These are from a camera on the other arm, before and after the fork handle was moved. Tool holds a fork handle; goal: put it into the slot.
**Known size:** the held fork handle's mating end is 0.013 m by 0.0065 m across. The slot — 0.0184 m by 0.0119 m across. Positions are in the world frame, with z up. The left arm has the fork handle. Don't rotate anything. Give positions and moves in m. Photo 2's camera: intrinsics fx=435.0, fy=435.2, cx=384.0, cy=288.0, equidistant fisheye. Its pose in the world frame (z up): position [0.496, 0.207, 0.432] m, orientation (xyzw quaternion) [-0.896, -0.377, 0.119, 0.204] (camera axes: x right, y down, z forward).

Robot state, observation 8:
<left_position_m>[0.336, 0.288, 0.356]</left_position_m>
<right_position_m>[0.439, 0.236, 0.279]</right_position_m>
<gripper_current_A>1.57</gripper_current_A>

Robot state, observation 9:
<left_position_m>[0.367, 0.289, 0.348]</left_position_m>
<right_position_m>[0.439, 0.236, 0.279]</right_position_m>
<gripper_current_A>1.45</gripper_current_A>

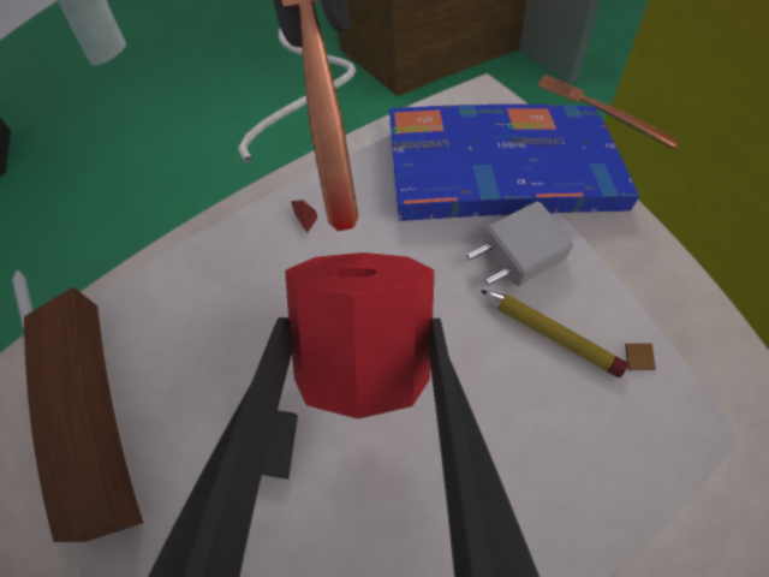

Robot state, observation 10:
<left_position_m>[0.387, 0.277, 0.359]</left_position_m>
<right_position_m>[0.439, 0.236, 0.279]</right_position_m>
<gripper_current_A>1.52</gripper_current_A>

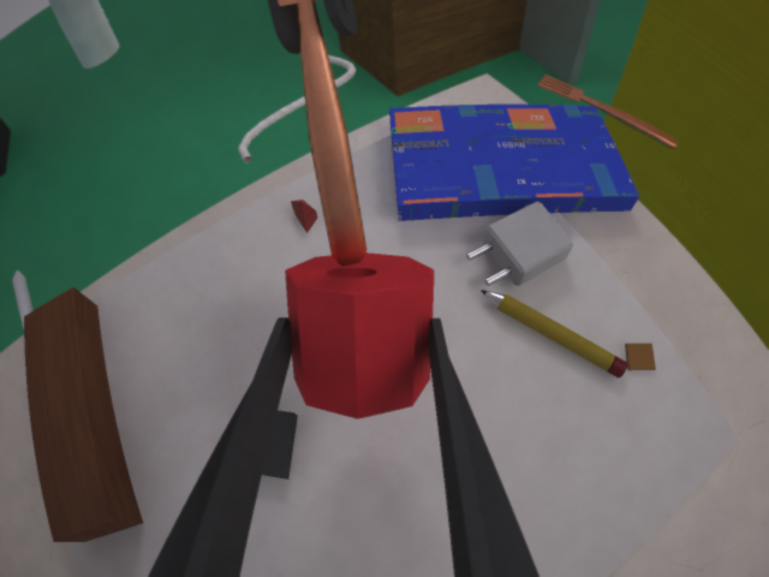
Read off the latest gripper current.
1.52 A

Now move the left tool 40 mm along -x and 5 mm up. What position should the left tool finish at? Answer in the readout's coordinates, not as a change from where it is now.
[0.347, 0.277, 0.364]
